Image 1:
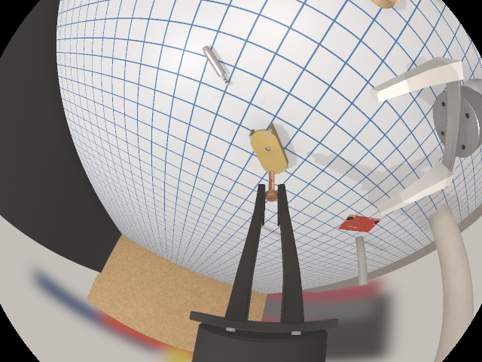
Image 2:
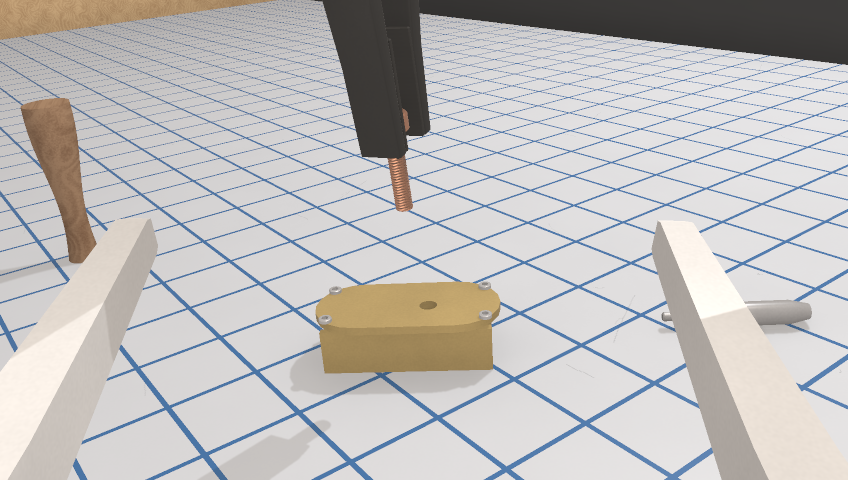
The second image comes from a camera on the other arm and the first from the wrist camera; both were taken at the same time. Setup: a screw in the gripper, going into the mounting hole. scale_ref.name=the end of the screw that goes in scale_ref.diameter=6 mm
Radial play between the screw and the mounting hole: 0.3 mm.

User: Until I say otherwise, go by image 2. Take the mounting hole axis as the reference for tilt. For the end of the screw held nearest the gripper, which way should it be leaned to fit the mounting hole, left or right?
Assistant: right
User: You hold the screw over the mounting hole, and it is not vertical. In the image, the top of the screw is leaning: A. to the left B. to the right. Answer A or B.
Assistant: A
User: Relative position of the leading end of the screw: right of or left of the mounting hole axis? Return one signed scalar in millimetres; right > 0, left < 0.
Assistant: -5.6
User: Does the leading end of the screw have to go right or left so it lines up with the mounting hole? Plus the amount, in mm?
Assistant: Right, 5.6 mm
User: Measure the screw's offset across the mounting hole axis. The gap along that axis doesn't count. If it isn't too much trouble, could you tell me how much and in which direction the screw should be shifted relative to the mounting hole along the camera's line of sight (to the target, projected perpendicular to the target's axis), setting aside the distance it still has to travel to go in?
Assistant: 6.5 mm away from the camera
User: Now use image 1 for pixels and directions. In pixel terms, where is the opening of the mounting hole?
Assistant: (268, 148)
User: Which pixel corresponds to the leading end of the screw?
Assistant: (271, 172)
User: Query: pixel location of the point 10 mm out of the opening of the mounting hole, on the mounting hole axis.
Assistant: (267, 153)
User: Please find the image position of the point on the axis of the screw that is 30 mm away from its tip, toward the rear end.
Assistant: (271, 195)
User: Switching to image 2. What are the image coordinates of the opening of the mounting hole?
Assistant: (428, 305)
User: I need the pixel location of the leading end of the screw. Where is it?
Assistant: (404, 208)
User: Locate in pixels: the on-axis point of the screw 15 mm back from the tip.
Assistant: (398, 167)
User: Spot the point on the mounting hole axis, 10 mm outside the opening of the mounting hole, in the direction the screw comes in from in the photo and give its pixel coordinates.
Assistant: (426, 280)
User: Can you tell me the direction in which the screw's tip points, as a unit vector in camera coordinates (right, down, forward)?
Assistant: [0.13, 0.87, 0.48]
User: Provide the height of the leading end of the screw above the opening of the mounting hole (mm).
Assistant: 41.1 mm
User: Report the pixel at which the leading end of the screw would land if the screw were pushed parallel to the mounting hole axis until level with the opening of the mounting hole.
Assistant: (413, 315)
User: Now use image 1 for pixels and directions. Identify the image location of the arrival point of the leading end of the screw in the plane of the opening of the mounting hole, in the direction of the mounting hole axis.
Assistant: (274, 150)
